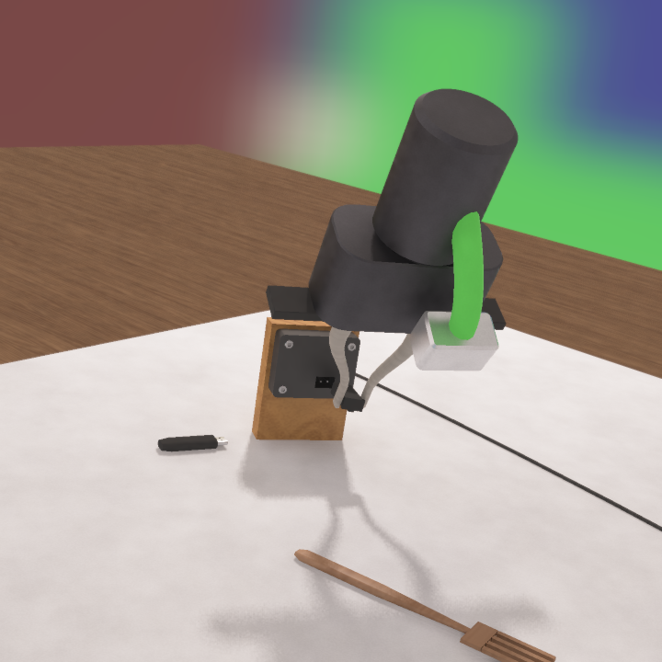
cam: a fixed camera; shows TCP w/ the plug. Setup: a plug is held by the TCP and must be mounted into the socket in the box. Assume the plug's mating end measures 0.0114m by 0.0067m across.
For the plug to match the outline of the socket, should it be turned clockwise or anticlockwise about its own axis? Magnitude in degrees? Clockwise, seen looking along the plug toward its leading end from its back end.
8 degrees anticlockwise
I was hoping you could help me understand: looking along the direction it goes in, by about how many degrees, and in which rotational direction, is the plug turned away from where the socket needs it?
8° clockwise
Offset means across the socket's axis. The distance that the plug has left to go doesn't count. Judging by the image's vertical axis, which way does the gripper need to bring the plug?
Up
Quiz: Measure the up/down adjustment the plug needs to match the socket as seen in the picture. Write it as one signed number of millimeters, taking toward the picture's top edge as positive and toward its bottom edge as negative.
+1.1 mm
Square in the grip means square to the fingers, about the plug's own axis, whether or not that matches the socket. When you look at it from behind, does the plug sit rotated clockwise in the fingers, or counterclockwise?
clockwise
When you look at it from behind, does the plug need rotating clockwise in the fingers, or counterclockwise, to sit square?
counterclockwise
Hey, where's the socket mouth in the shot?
[324, 382]
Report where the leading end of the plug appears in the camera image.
[340, 388]
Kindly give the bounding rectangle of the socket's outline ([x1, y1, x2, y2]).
[314, 376, 335, 388]
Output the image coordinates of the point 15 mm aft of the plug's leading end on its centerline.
[348, 398]
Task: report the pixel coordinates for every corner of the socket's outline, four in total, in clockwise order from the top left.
[316, 376], [335, 377], [333, 388], [314, 387]
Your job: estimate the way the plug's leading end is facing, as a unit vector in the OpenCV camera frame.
[-0.30, -0.32, 0.90]
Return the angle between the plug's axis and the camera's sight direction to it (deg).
29
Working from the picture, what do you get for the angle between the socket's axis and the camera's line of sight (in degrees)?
28
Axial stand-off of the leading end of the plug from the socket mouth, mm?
9.3 mm
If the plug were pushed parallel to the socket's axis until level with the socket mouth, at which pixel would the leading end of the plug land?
[335, 382]
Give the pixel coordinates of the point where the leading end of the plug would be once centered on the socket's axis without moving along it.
[329, 388]
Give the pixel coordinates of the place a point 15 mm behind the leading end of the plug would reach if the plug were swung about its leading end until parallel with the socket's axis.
[348, 398]
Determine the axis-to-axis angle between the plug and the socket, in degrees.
0
